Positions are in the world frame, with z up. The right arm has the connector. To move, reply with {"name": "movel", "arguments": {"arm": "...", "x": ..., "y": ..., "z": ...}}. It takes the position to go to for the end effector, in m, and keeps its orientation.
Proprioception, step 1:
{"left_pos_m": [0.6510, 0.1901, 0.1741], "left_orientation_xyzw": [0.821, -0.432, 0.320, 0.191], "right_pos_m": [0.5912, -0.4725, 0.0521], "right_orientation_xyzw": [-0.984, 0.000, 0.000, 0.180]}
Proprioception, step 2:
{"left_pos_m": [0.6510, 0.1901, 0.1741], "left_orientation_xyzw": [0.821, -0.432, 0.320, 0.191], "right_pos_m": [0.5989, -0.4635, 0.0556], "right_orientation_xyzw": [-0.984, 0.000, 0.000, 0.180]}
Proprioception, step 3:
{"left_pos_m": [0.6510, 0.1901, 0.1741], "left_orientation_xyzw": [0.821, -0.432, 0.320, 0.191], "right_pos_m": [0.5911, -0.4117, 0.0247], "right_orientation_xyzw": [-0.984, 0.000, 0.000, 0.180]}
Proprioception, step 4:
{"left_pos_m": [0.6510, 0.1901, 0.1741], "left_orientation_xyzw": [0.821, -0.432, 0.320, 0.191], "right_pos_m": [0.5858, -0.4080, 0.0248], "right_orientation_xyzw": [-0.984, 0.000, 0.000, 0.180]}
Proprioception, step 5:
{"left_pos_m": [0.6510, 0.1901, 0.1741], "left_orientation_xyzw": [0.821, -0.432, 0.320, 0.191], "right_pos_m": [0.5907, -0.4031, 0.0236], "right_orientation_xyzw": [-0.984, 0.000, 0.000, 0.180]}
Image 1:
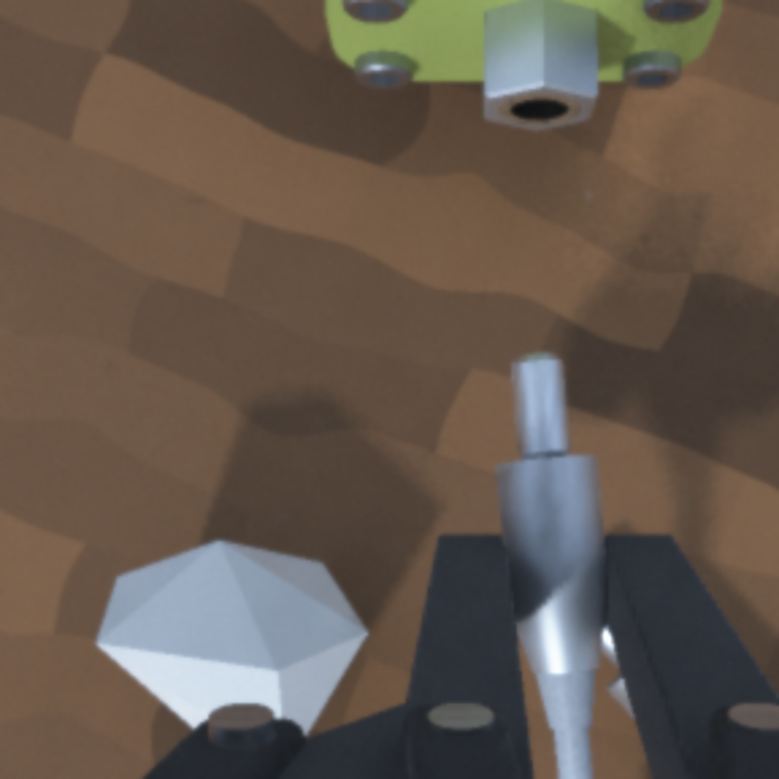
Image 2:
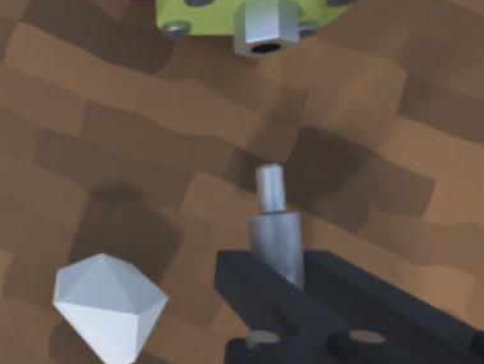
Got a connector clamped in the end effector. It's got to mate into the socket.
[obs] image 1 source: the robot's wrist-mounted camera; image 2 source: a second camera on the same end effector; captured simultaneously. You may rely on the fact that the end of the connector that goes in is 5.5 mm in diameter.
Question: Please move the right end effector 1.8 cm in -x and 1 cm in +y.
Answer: {"name": "movel", "arguments": {"arm": "right", "x": 0.5727, "y": -0.3931, "z": 0.0236}}
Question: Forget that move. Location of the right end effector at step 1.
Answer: [0.5912, -0.4725, 0.0521]
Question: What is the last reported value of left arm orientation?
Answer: [0.821, -0.432, 0.320, 0.191]
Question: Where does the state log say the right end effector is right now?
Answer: [0.5907, -0.4031, 0.0236]
